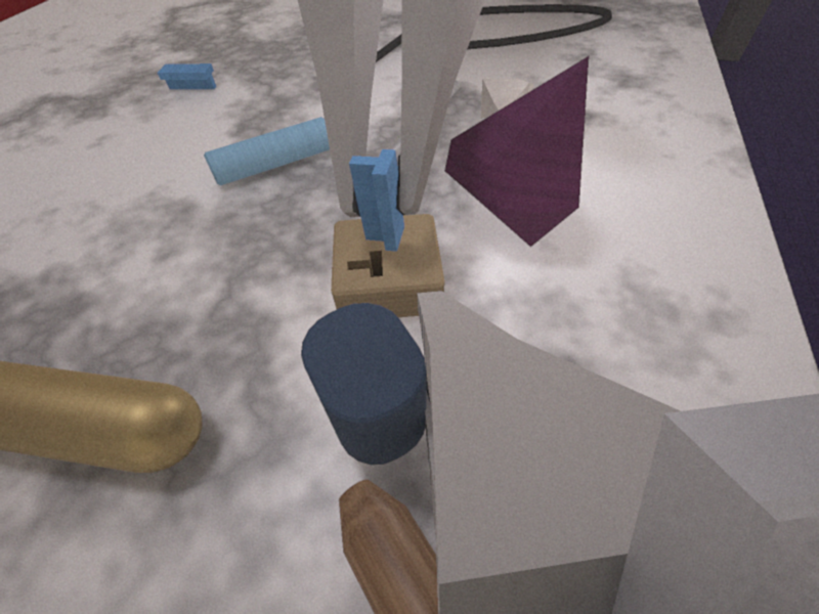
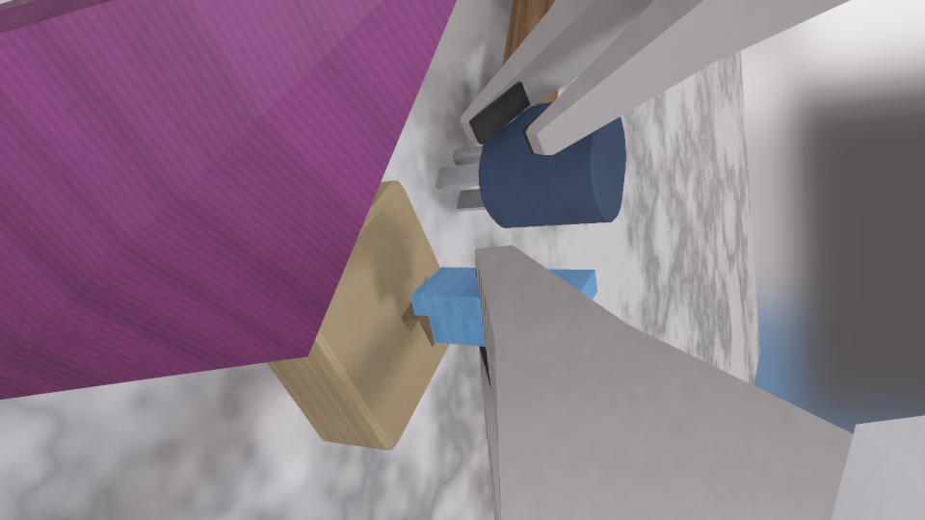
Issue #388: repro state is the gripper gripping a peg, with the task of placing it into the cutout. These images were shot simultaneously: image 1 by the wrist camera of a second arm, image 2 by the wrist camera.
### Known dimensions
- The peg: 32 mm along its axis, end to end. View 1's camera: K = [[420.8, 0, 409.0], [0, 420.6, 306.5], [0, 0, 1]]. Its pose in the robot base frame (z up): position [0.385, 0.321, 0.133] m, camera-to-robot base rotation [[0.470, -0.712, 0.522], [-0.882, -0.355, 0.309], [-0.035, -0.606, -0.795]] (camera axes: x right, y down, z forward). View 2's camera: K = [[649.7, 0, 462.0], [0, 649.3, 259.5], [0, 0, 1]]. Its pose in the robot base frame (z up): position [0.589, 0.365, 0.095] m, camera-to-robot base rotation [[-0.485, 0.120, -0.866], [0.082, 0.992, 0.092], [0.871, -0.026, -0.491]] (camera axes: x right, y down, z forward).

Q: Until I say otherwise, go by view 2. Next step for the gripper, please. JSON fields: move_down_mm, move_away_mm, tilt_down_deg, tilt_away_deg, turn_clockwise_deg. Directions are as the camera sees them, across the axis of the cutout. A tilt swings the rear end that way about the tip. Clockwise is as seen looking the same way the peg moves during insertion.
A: {"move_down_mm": 2.0, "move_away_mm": 9.6, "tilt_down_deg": -2, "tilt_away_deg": -2, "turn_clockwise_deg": -16}
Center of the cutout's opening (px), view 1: x=364, y=264
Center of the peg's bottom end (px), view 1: x=383, y=237
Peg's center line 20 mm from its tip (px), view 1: x=376, y=193
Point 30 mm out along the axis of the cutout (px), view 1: x=353, y=199
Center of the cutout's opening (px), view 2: x=425, y=318
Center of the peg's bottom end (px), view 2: x=432, y=309
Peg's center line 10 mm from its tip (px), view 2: x=477, y=311
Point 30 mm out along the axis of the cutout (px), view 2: x=554, y=321
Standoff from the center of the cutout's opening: 7.7 mm
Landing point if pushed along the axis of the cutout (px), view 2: x=401, y=308
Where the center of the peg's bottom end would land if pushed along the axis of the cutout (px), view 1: x=385, y=252
